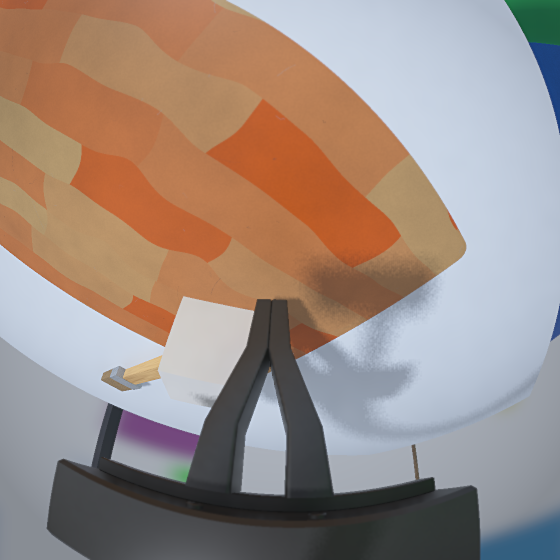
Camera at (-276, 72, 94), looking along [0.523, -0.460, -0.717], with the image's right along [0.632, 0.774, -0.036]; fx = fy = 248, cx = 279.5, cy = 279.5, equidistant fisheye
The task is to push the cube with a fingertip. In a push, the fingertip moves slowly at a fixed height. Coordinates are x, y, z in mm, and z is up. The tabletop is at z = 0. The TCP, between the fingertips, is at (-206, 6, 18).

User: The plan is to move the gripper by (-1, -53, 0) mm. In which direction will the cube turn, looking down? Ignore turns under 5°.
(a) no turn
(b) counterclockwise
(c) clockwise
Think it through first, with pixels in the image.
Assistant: The push goes from (272, 312) to (206, 342).
In the image, it goes mostly left.
The center of mass is at (213, 359). Projected to the push's height, it's at (215, 349).
The push's line passes above the center of mass.
Pushing left, above the center of mass, turns it counterclockwise.
Answer: b

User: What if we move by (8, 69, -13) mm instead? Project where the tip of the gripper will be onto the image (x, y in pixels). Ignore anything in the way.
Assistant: (400, 239)

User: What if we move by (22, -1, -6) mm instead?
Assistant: (297, 325)

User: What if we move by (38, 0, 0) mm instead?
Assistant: (314, 344)

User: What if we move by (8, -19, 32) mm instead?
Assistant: (250, 385)

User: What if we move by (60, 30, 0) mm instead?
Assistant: (375, 341)
